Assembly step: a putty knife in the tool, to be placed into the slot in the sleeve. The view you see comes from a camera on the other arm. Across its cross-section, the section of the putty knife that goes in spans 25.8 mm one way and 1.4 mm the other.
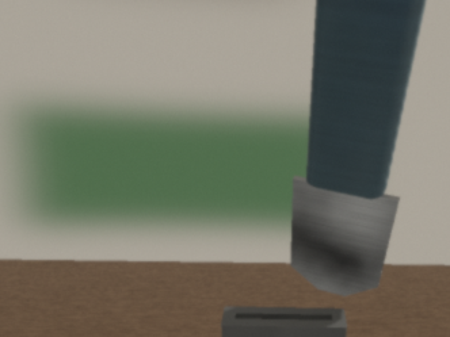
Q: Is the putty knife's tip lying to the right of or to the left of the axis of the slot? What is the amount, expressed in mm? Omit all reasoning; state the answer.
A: right, 13.4 mm
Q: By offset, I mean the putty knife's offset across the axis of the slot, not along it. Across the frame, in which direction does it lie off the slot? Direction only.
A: right
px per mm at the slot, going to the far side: 1.9
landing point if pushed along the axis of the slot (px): (331, 294)
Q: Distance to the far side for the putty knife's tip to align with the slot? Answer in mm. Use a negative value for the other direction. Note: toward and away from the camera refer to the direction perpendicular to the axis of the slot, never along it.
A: -13.8
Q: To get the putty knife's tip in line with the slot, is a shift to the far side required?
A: no
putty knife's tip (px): (331, 291)
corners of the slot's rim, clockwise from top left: (235, 313), (332, 314), (333, 320), (234, 318)
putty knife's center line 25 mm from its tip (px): (339, 231)
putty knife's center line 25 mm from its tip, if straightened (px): (337, 213)
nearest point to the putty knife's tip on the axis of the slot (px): (283, 314)
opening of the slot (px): (283, 316)
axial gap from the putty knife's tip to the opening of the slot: 0.7 mm
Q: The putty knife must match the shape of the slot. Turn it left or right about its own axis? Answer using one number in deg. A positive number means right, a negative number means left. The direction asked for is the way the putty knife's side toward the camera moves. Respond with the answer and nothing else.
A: 18
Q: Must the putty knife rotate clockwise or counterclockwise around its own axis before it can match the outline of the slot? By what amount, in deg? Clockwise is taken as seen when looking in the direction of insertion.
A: counterclockwise, 18°
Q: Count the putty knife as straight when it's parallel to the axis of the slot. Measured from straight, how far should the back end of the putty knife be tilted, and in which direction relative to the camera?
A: 21°, away from the camera
